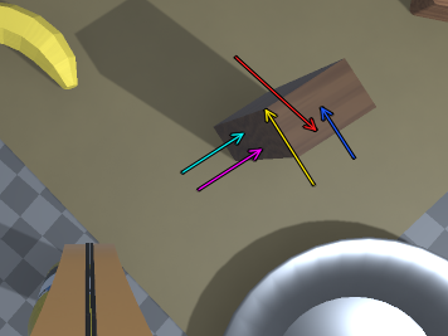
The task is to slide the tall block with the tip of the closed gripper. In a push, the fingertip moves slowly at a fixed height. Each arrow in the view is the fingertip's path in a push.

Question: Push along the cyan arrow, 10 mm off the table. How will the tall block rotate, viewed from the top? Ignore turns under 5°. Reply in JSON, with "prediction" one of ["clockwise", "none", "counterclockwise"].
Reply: {"prediction": "none"}
